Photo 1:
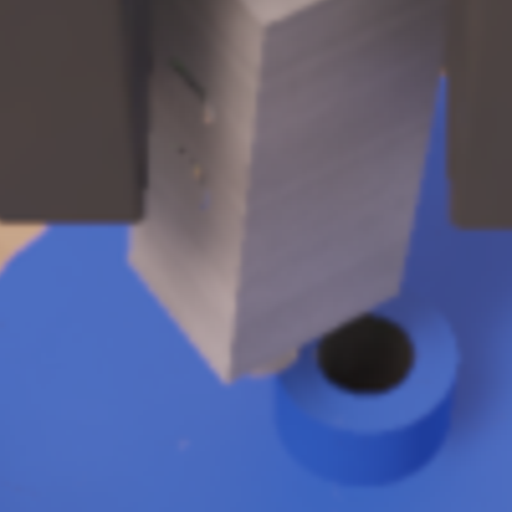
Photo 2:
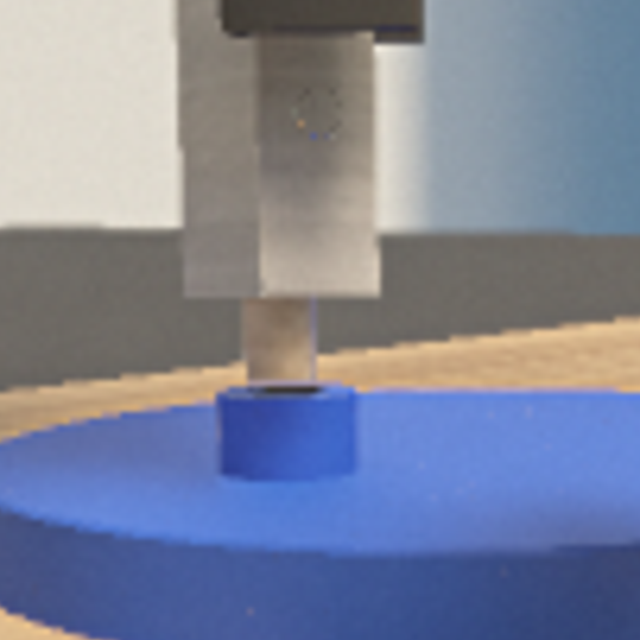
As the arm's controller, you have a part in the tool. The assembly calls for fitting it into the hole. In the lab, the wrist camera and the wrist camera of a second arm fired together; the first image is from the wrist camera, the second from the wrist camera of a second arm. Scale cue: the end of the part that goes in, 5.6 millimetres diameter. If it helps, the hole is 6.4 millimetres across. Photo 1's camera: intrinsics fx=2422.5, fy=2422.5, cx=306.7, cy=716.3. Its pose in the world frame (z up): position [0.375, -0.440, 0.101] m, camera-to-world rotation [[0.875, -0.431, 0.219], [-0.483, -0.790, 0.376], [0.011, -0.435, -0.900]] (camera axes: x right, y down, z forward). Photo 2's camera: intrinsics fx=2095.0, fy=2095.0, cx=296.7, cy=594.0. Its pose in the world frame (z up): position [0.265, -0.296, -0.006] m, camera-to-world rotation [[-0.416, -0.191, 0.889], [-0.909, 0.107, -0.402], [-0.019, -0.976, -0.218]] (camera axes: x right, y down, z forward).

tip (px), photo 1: [256, 340]
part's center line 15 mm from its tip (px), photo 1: [274, 188]
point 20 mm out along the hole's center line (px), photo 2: [281, 142]
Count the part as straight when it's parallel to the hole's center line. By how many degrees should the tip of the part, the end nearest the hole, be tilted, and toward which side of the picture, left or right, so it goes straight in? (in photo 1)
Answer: 4° to the right
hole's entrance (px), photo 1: [365, 354]
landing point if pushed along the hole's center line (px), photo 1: [256, 356]
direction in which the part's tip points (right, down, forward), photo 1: [-0.09, 0.44, 0.89]
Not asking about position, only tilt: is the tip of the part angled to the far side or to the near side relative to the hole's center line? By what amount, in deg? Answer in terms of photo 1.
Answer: 1 degree to the near side
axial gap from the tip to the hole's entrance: 2 mm
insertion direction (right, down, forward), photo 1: [-0.01, 0.44, 0.90]
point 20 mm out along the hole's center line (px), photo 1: [377, 151]
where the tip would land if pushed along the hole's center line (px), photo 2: [282, 402]
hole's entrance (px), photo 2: [286, 391]
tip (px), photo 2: [281, 379]
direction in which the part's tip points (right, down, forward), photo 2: [0.02, 0.99, 0.14]
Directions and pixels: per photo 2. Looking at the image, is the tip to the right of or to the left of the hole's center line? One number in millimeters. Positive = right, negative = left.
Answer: 0
